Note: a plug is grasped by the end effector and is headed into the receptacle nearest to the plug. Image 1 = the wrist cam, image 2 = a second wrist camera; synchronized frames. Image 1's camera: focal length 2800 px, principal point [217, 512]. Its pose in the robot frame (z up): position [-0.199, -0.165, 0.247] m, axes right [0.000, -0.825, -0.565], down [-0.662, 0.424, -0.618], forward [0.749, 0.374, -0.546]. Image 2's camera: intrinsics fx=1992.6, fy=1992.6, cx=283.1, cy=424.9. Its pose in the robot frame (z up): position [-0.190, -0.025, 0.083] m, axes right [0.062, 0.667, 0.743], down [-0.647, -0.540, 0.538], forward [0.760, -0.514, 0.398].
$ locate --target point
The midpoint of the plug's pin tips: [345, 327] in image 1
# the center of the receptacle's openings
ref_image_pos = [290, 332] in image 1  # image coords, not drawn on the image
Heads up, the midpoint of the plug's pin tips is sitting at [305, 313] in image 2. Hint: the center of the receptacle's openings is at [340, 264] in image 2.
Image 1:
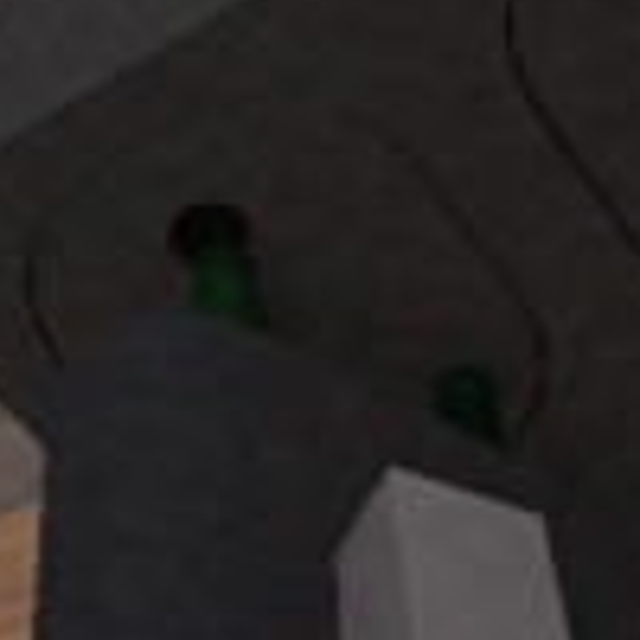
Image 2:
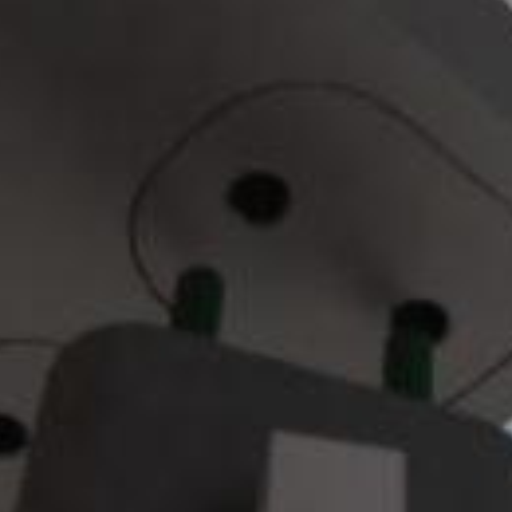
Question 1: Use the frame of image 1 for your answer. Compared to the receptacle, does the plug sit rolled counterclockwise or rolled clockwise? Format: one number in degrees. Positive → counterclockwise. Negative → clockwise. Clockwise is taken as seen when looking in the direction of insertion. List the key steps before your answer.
Across its leading end, its midline runs from [196, 253] to [488, 397]
Matched to the receptacle, that would run from [248, 208] to [437, 437]
So it's rolled about 24° counterclockwise
=> 24

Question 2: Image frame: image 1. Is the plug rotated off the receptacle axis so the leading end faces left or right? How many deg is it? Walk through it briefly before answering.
Leading end at [345, 327]
10 mm back along its center line: [351, 423]
If it were straight, that would be at [351, 423]
The difference has a component of 0.0 px right
At about 15.7 px/mm, that's 0.0 / 15.7 = 0.0 mm
Its rear end leans asin(0.0 / 10) = 0° that way
=> 0 degrees

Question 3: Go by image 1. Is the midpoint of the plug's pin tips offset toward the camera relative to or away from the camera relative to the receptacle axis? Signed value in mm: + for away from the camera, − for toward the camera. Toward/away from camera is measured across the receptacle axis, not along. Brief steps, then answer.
Image 1: leading end at [345, 327], receptacle at [290, 332]
Image 2: leading end at [305, 313], receptacle at [340, 264]
Let g be the gap along the axis, d the offset away from image 1's camera, and s the offset to the right in image 1
s ≈ 3.7 mm
In image 1 it looks -0.2 mm out along the axis: 0.61 g + 0.79 d - 0.01 s = -0.2
In image 2 it looks 4.5 mm out along the axis: 0.58 g - 0.77 d + 0.27 s = 4.5
Solving: g = 2.8 mm, d = -2.4 mm
=> -2.4
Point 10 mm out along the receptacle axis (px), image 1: [293, 426]
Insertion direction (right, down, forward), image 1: [0.00, -0.66, 0.75]
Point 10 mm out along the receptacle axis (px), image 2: [336, 334]
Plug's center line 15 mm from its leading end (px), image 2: [296, 425]
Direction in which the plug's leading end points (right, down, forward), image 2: [0.06, -0.65, 0.76]
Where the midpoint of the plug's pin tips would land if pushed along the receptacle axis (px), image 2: [307, 294]
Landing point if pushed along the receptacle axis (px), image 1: [344, 301]

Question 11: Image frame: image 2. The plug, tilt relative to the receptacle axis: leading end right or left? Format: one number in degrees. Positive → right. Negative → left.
0

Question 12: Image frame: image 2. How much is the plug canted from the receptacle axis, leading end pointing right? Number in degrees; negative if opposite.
0
